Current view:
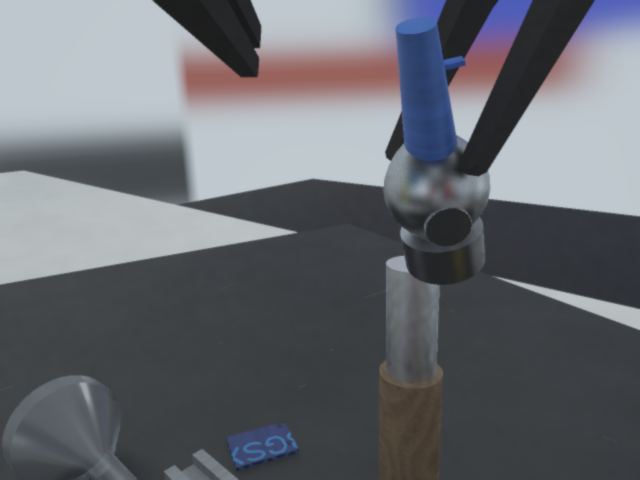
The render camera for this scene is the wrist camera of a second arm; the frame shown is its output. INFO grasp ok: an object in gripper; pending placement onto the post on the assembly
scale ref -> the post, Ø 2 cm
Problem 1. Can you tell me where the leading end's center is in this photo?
(444, 260)
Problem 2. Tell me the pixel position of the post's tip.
(413, 263)
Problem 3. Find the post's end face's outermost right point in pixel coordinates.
(440, 264)
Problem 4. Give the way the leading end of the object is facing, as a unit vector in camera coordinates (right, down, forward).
[0.24, 0.81, 0.54]
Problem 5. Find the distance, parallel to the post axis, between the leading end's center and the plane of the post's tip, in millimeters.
8.0 mm
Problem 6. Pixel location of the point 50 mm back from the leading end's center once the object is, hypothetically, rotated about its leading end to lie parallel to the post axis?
(450, 103)
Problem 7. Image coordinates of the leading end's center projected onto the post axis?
(413, 243)
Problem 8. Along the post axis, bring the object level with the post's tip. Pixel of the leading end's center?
(443, 282)
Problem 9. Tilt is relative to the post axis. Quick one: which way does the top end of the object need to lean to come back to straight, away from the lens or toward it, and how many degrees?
Away from the lens, 20°
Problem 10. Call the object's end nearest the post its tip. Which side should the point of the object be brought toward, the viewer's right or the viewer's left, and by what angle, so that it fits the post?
The viewer's left, 8°
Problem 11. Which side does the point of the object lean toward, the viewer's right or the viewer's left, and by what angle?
The viewer's right, 8°
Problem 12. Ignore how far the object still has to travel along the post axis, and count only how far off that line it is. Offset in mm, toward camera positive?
18.6 mm
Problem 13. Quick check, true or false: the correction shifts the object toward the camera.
False
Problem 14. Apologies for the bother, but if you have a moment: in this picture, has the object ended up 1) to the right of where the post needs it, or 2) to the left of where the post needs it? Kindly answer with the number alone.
1
